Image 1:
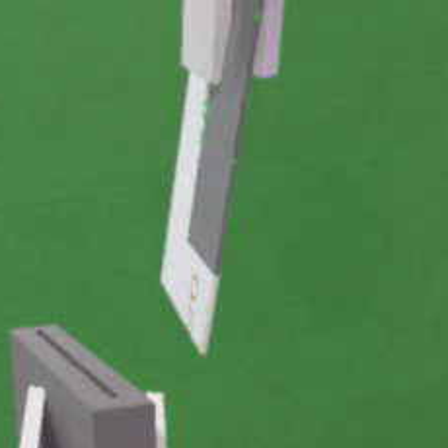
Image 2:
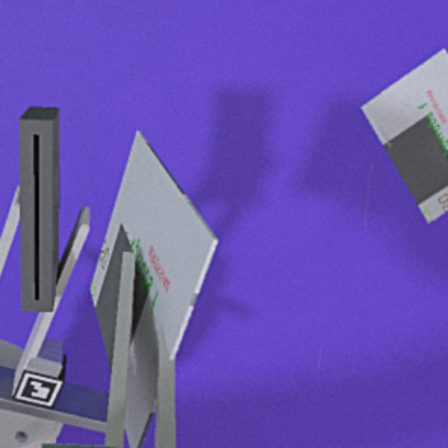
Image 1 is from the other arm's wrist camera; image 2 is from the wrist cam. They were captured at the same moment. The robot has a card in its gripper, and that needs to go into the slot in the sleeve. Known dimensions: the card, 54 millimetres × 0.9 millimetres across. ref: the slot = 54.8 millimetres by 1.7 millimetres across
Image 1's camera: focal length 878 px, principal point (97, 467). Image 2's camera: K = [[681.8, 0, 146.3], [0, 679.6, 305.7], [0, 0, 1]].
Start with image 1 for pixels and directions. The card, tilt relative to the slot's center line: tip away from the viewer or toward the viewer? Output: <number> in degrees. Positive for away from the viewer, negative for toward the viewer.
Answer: 3

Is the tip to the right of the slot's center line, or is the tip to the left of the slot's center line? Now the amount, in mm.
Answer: right, 22 mm

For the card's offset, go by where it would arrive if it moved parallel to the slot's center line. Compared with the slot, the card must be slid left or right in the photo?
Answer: Left

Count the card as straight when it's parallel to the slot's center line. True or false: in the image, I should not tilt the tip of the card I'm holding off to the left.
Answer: True

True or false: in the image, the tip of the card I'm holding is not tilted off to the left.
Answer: False

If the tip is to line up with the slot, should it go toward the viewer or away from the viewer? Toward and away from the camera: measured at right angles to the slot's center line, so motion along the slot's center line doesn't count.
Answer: toward

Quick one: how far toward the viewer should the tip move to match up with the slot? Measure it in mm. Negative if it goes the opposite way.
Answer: 12

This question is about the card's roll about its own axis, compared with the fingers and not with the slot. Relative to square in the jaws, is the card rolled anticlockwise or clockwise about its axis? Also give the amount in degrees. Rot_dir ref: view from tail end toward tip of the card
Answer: clockwise, 14°

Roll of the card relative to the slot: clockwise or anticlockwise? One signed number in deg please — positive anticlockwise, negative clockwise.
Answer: -13

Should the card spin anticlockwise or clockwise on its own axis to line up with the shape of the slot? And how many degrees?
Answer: anticlockwise, 13°
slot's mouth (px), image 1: (71, 359)
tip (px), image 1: (180, 313)
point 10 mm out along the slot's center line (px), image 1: (68, 307)
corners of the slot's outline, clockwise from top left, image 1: (34, 331), (42, 330), (119, 396), (109, 397)
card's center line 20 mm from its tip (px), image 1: (195, 211)
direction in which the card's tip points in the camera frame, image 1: [-0.11, 0.90, 0.42]
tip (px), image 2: (113, 213)
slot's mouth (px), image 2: (36, 221)
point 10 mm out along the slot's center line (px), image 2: (33, 229)
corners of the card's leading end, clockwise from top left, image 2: (135, 134), (138, 135), (94, 285), (91, 284)
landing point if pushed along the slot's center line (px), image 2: (113, 209)
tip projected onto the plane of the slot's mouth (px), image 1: (180, 340)
